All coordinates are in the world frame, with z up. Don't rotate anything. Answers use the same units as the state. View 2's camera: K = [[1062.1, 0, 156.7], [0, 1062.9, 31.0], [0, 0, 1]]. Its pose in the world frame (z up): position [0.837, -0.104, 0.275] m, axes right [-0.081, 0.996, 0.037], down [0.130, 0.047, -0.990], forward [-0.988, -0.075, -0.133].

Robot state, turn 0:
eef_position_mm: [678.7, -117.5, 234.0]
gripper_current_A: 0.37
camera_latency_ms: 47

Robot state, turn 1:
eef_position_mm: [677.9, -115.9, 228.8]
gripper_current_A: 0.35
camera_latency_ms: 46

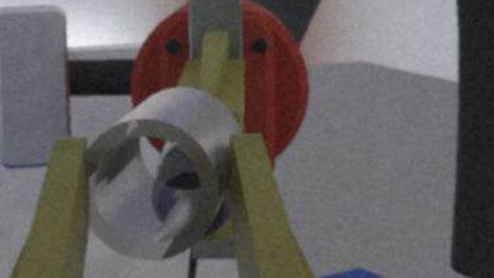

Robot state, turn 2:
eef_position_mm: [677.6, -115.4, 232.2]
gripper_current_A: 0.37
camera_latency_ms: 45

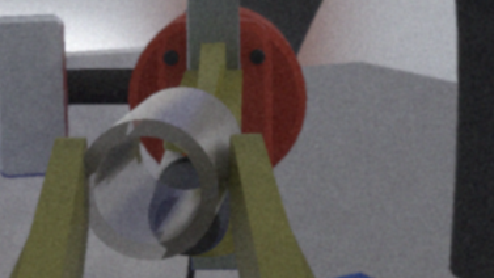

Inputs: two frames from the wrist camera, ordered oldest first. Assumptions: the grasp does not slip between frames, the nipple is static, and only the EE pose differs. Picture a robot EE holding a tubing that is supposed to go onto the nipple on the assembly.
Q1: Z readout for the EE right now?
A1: 232.2

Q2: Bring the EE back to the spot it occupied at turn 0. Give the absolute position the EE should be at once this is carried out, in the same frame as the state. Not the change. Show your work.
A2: Now at [677.6, -115.4, 232.2]
Move by [1.1, -2.1, 1.8]
x: 677.6 + 1.1 = 678.7
y: -115.4 - 2.1 = -117.5
z: 232.2 + 1.8 = 234.0
Final answer: [678.7, -117.5, 234.0]
